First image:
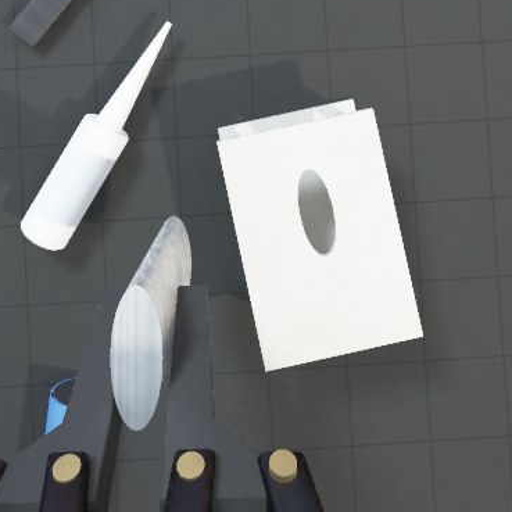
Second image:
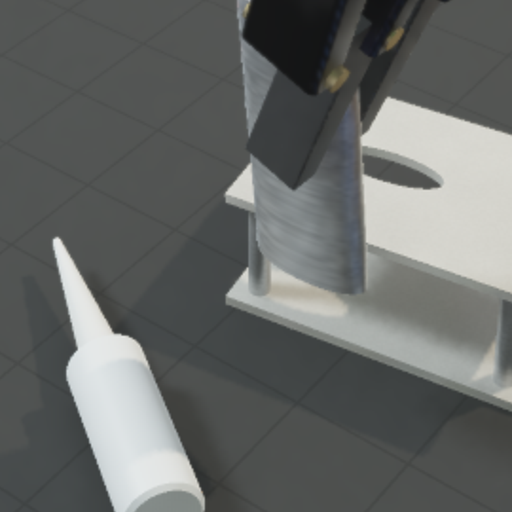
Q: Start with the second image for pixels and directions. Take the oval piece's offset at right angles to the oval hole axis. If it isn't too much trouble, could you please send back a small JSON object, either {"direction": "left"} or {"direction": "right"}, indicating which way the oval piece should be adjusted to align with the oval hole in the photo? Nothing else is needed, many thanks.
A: {"direction": "right"}

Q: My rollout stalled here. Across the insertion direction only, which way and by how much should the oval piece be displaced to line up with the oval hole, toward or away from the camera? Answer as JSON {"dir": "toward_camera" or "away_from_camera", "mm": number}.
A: {"dir": "away_from_camera", "mm": 40.8}

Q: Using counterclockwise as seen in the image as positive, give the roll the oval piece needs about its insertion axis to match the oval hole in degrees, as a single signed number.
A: 11

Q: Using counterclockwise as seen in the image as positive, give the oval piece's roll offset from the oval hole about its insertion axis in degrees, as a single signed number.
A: -11

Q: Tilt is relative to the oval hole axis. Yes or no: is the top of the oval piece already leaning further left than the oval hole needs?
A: yes
